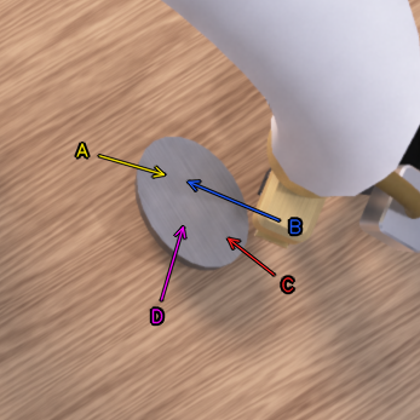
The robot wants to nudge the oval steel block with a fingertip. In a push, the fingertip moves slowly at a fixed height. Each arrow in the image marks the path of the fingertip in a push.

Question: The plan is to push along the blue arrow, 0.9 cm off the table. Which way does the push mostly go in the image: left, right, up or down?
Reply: left

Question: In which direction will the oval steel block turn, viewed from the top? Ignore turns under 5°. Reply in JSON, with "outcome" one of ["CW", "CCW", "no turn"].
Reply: {"outcome": "CCW"}
